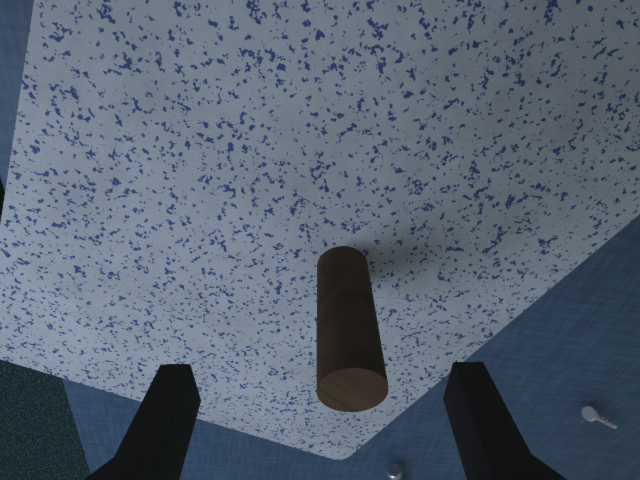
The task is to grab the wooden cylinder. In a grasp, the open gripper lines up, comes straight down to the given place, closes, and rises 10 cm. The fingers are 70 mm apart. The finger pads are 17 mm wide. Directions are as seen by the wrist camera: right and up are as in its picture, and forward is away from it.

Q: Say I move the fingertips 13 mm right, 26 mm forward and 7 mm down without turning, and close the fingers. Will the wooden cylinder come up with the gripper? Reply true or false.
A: false

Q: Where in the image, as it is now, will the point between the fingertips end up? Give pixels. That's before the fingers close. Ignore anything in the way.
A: (358, 377)

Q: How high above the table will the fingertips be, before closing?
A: 80 mm
